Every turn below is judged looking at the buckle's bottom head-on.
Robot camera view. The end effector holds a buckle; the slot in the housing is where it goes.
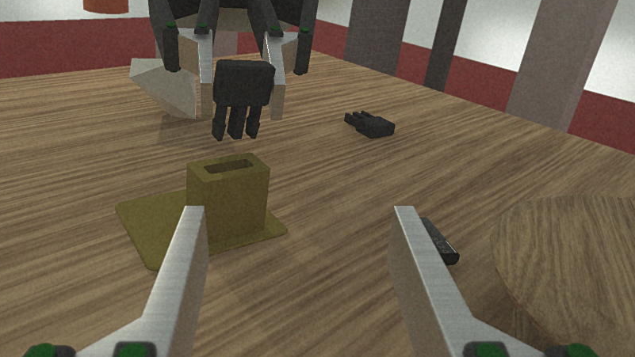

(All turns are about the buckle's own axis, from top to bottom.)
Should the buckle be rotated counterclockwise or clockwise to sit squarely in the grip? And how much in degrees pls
24° counterclockwise
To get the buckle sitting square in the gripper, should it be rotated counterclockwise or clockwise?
Counterclockwise
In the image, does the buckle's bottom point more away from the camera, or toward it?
Away
